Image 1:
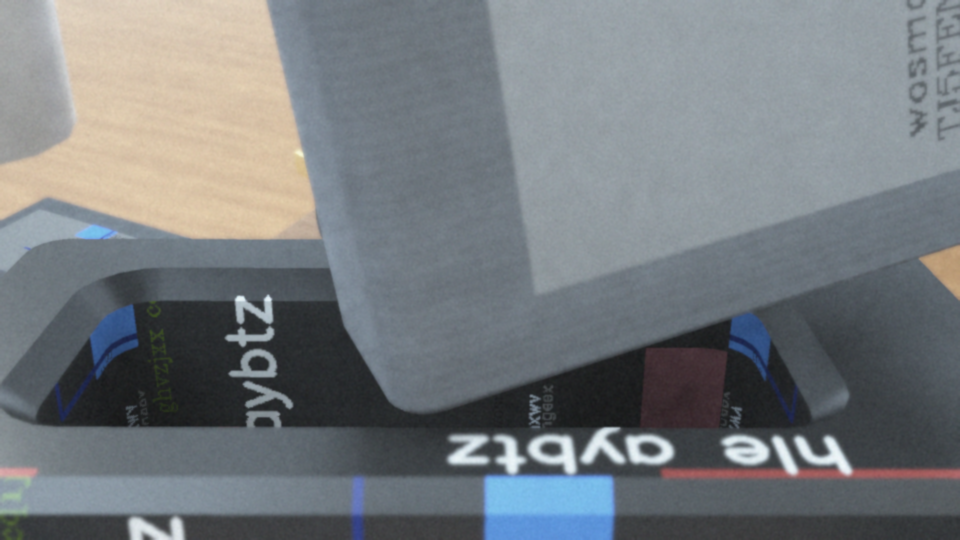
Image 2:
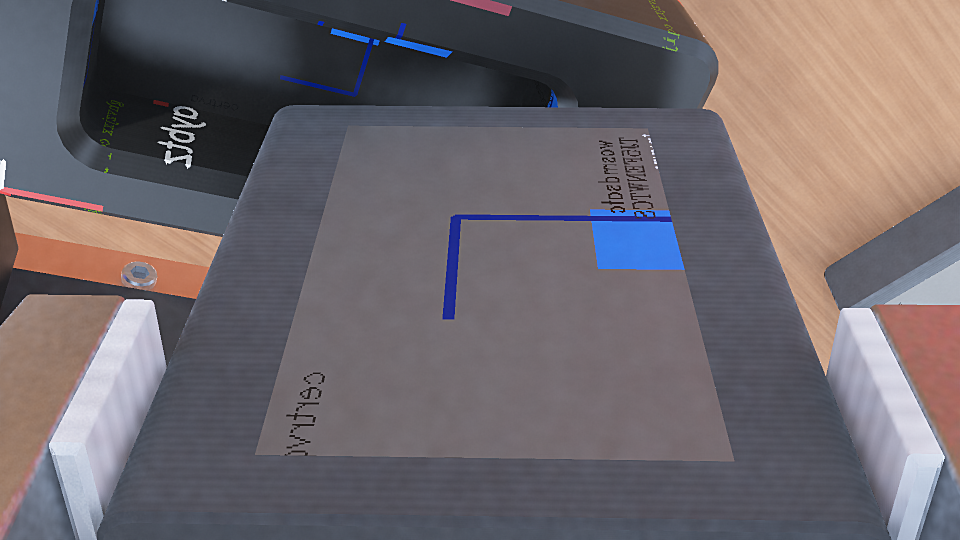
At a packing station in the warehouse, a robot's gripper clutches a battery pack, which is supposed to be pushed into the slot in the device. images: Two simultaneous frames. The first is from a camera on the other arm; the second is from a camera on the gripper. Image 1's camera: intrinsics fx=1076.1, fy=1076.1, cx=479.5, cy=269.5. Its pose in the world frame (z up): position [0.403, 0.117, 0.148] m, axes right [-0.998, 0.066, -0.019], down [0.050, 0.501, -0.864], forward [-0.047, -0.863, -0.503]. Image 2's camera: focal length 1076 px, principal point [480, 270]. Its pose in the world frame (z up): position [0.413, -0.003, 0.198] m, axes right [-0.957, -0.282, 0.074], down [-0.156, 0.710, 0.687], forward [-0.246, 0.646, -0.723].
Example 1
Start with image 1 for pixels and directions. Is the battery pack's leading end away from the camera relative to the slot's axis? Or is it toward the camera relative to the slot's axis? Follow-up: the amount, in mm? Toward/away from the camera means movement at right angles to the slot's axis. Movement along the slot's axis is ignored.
away, 2 mm
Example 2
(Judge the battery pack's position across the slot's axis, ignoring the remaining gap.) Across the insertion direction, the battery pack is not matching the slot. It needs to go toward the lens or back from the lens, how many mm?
Toward the lens, 2 mm.
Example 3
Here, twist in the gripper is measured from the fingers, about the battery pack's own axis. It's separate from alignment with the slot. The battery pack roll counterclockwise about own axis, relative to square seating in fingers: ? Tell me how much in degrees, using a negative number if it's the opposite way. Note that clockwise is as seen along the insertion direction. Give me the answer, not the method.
0
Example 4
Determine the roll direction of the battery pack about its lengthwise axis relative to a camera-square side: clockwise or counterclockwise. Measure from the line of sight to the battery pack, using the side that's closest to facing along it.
counterclockwise
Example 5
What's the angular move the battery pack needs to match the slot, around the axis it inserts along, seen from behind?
19 degrees clockwise
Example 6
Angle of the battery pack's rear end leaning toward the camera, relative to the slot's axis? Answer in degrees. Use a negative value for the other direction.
-1
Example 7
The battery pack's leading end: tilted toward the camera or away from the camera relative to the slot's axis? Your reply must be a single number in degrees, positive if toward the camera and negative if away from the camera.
1
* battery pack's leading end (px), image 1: [702, 264]
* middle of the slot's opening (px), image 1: [428, 336]
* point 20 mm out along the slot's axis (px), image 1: [424, 21]
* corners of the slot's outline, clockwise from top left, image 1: [112, 277], [753, 279], [831, 411], [11, 409]
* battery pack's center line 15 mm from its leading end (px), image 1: [678, 26]
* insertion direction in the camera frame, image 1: [-0.01, 0.92, 0.40]
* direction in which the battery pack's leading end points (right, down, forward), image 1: [0.17, 0.92, 0.37]
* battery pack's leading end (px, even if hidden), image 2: [496, 180]
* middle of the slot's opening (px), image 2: [326, 123]
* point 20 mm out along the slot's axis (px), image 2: [332, 240]
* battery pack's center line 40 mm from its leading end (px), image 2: [493, 452]
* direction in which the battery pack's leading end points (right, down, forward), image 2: [0.02, -0.54, 0.84]
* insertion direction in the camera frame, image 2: [-0.14, -0.61, 0.78]
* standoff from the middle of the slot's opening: 5 mm
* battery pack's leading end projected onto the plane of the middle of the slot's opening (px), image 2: [490, 155]
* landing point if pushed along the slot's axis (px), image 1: [695, 332]
